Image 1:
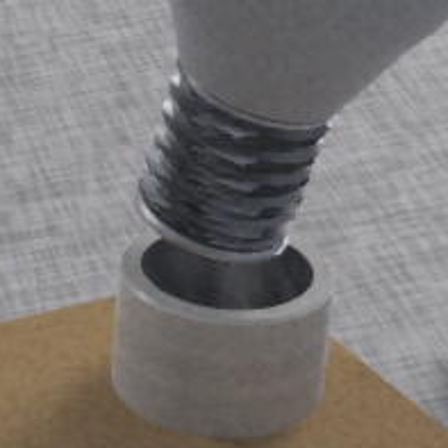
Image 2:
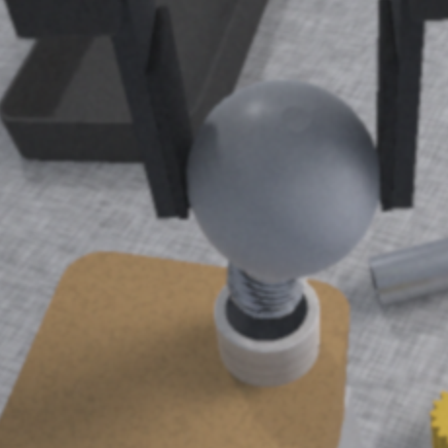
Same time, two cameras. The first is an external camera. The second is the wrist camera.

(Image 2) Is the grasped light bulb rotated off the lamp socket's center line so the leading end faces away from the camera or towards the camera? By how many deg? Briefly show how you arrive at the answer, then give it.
If it were straight, the grasped light bulb would be seen about 40° from end-on
It's seen about 29° from end-on
Its rear end leans 40 - 29 = 11° towards the camera, so its leading end points away from the camera
Answer: 11° away
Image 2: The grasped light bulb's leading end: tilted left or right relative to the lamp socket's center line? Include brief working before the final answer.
Leading end at (265, 285)
50 mm back along its center line: (293, 135)
If it were straight, that would be at (251, 90)
The difference has a component of 38.3 px right
At about 6.13 px/mm, that's 38.3 / 6.13 = 6.2 mm
Its rear end leans asin(6.2 / 50) = 7° that way, so its leading end points left
Answer: Left
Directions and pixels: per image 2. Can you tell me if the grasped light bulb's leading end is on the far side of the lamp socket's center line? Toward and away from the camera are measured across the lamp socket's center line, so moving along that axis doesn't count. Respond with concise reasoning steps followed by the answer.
Image 2: leading end at (265, 285), lamp socket at (266, 308)
Image 1: leading end at (208, 222), lamp socket at (227, 267)
Let g be the gap along the axis, d the offset away from image 2's camera, and s the offset to the right in image 2
s ≈ 0.0 mm
In image 2 it looks 4.9 mm out along the axis: 0.62 g + 0.79 d = 4.9
In image 1 it looks 4.5 mm out along the axis: 0.89 g + 0.3 d + 0.36 s = 4.5
Solving: g = 4.0 mm, d = 3.0 mm
Answer: Yes
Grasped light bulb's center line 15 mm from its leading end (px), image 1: (253, 95)
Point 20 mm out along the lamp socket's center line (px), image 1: (243, 87)
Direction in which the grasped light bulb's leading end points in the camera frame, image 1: [-0.31, 0.74, 0.59]
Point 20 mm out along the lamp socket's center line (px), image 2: (262, 245)
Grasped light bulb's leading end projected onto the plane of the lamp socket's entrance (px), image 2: (265, 296)
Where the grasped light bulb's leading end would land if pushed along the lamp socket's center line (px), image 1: (205, 256)
